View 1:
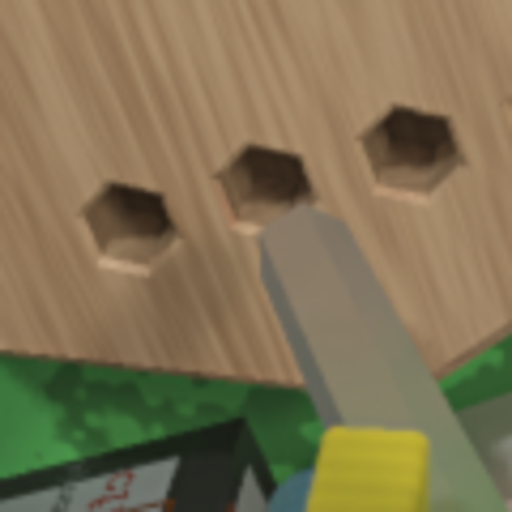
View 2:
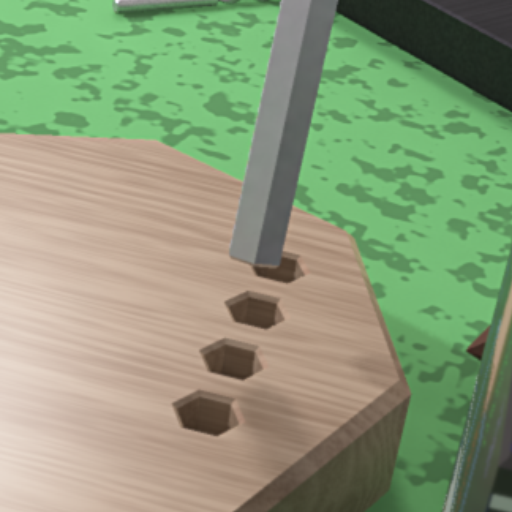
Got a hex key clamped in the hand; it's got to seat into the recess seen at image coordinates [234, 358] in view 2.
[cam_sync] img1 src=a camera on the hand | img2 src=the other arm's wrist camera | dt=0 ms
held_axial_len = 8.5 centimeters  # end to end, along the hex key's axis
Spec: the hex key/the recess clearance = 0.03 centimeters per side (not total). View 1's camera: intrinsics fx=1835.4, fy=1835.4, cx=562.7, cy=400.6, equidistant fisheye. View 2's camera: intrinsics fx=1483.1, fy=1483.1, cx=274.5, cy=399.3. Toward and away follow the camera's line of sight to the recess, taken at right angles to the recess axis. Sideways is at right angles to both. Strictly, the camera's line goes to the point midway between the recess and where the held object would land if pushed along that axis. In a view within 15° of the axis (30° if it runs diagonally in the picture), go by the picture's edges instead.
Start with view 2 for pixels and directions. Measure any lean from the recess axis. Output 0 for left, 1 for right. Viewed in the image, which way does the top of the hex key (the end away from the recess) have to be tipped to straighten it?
0

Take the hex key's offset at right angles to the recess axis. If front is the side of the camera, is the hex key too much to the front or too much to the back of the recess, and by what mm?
Too much to the back, 6 mm.

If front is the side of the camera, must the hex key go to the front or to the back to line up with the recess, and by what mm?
To the front, 6 mm.

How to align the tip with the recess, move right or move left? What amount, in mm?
1 mm left

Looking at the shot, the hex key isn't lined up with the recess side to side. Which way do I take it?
Left

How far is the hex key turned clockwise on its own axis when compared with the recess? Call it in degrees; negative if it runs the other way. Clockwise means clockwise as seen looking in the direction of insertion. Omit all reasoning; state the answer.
19

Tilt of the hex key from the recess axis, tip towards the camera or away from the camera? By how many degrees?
20 degrees towards

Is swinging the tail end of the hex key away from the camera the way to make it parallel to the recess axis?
No

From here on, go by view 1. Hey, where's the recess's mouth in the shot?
(266, 192)

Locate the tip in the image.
(301, 247)

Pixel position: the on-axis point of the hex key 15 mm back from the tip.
(339, 325)

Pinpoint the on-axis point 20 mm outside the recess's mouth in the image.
(224, 309)

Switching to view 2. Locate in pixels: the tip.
(253, 260)

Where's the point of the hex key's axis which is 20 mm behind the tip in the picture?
(283, 118)

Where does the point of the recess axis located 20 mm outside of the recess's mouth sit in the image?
(250, 237)

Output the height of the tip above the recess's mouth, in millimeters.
13

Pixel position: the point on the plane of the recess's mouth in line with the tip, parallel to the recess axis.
(242, 337)

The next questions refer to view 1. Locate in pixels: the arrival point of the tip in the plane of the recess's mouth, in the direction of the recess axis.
(324, 175)
